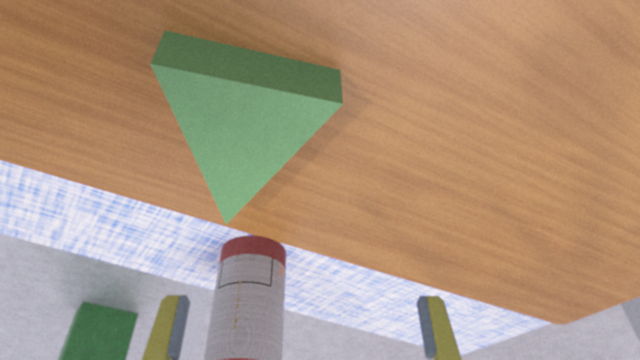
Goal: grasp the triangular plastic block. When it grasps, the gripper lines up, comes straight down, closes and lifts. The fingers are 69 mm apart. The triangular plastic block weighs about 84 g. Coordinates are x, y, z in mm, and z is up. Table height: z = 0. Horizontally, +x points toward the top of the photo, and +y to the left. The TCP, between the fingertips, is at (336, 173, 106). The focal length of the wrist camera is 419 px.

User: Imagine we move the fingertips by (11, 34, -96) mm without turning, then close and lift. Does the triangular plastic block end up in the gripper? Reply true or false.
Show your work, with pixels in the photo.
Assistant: Open fingertips: (147, 76) and (308, 79)
Their height above the table: 10 mm
Way in: a finger hits the triangular plastic block at (309, 103).
Answer: false

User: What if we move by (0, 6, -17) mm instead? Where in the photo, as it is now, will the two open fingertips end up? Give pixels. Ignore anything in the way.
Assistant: (178, 250) and (389, 251)

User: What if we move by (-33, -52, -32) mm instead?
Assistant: (349, 257) and (514, 257)
